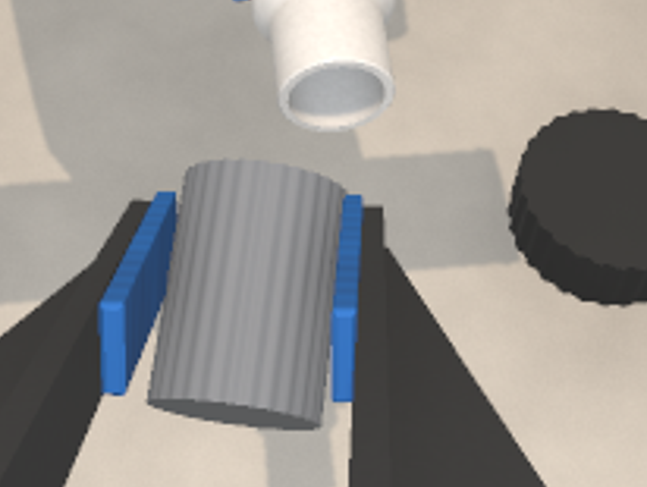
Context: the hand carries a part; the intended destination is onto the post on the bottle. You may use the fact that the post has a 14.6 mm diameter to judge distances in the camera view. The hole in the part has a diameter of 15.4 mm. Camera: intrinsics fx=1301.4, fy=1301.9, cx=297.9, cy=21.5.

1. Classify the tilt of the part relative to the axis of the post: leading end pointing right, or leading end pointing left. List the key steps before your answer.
Leading end at (266, 185)
20 mm back along its center line: (241, 360)
If it were straight, that would be at (280, 343)
The difference has a component of 43.5 px left
At about 9.29 px/mm, that's 43.5 / 9.29 = 4.7 mm
Its back end leans asin(4.7 / 20) = 14° that way, so its leading end points right
So: right
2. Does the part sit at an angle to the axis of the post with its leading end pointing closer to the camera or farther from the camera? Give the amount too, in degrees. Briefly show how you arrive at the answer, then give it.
If it were straight, the part would be seen about 56° from end-on
It's seen about 74° from end-on
Its back end leans 74 - 56 = 18° farther from the camera, so its leading end points closer to the camera
So: closer, 18 degrees
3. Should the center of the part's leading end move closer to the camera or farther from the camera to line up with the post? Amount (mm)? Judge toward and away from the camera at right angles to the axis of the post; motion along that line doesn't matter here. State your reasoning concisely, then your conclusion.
Leading end at (266, 185), post at (336, 97)
Gap along the axis ≈ 12.1 mm
Pushed straight on, it lands at (258, 103)
Its miss has a component of 3.7 px closer to the camera
Scale that way ≈ 5.0 px/mm
Offset = 3.7 / 5.0 = 0.7 mm
So: farther, 0.7 mm
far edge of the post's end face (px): (339, 132)
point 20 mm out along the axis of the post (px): (356, 238)
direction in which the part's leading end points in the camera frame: [0.13, -0.91, 0.40]
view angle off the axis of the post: 53 degrees
